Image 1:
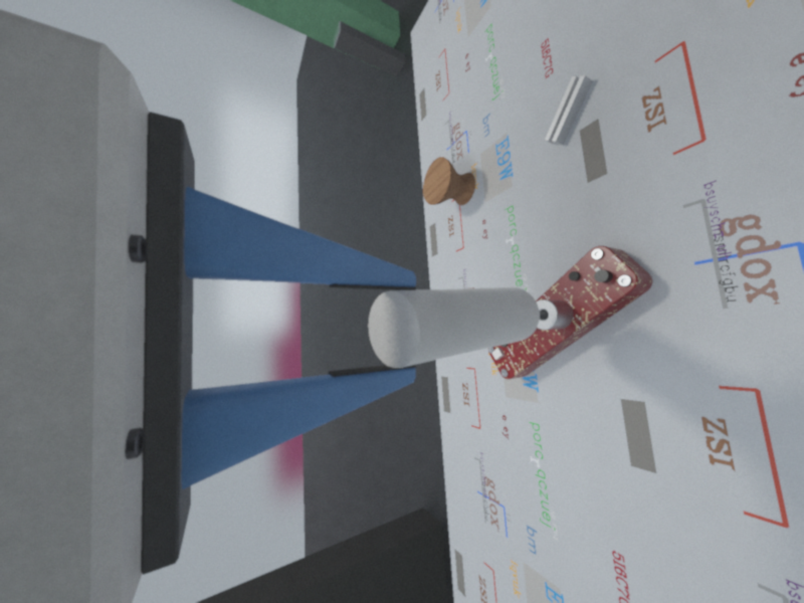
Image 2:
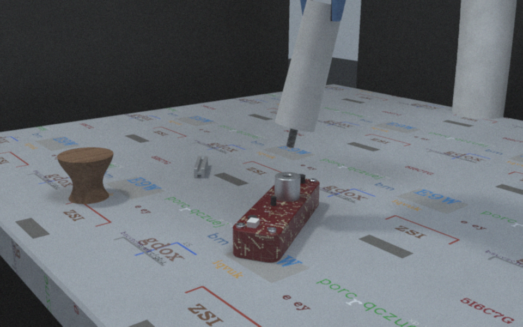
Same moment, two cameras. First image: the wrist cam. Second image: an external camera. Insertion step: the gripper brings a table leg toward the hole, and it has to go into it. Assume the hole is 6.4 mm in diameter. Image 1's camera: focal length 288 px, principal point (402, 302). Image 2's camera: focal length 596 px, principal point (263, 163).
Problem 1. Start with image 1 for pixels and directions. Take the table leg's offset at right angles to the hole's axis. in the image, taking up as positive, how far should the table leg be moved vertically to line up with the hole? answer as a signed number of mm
-1.4 mm
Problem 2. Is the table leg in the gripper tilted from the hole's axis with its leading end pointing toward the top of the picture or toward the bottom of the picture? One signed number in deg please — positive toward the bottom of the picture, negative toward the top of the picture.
-3
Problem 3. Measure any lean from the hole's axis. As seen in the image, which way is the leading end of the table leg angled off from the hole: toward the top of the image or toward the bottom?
top
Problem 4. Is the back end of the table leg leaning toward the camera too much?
Yes
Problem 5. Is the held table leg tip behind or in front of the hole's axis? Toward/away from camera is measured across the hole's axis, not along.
In front
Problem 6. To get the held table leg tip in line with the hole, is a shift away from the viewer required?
Yes
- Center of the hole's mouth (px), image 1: (542, 314)
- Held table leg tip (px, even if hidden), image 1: (524, 312)
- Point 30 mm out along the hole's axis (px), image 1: (508, 315)
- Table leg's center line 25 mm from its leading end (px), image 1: (502, 315)
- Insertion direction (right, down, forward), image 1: [0.86, 0.01, 0.50]
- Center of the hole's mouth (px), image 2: (287, 175)
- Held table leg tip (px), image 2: (289, 147)
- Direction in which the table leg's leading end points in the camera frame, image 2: [-0.23, 0.95, 0.21]
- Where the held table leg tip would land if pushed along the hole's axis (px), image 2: (289, 174)
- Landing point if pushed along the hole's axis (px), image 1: (546, 312)
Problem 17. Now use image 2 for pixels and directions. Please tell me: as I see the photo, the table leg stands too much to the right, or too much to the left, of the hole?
Too much to the right
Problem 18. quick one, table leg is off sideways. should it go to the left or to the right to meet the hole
to the left
